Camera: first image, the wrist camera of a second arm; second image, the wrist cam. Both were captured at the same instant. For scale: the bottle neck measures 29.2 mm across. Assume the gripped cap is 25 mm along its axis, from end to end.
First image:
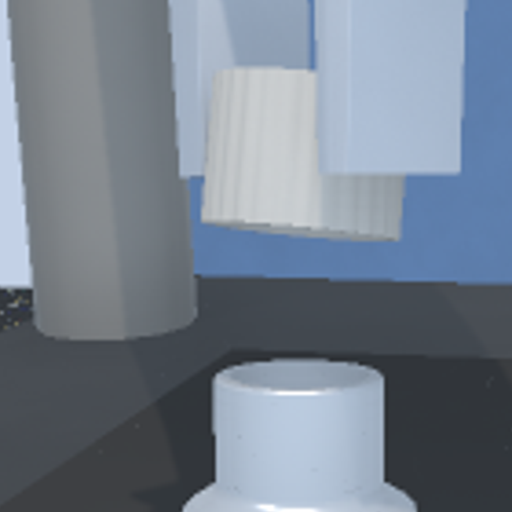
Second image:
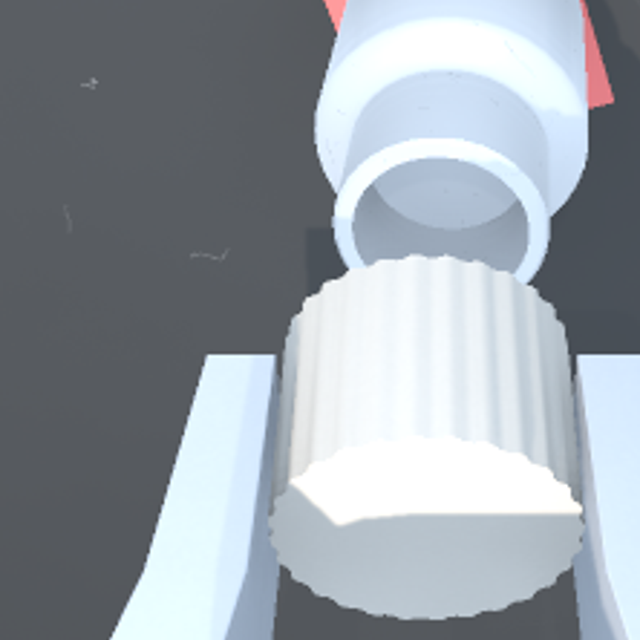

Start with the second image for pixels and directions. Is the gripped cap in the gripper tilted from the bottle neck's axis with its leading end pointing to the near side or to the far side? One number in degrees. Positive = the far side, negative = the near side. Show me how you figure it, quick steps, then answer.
Leading end at (426, 354)
20 mm back along its center line: (426, 495)
If it were straight, that would be at (412, 475)
The difference has a component of 20.7 px to the far side
At about 6.71 px/mm, that's 20.7 / 6.71 = 3.1 mm
Its back end leans asin(3.1 / 20) = 9° that way, so its leading end points to the near side
Answer: -9
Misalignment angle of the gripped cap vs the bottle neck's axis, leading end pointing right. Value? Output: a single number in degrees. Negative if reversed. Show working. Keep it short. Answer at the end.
Leading end at (426, 354)
20 mm back along its center line: (426, 495)
If it were straight, that would be at (412, 475)
The difference has a component of 15.9 px right
At about 9.27 px/mm, that's 15.9 / 9.27 = 1.7 mm
Its back end leans asin(1.7 / 20) = 5° that way, so its leading end points left
Answer: -5
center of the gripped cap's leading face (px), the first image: (300, 231)
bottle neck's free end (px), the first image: (299, 374)
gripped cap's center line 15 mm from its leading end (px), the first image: (308, 143)
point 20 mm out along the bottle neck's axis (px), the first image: (299, 259)
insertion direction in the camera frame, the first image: [-0.02, 0.98, 0.19]
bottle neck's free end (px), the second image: (440, 232)
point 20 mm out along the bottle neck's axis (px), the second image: (429, 326)
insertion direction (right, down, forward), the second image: [0.07, -0.51, 0.86]
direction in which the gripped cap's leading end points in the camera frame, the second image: [0.00, -0.65, 0.76]
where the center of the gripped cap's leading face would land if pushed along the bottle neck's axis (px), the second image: (439, 234)
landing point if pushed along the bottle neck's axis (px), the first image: (301, 374)
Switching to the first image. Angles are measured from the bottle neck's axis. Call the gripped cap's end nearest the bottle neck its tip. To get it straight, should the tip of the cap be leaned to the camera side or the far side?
Lean it 9° to the far side.
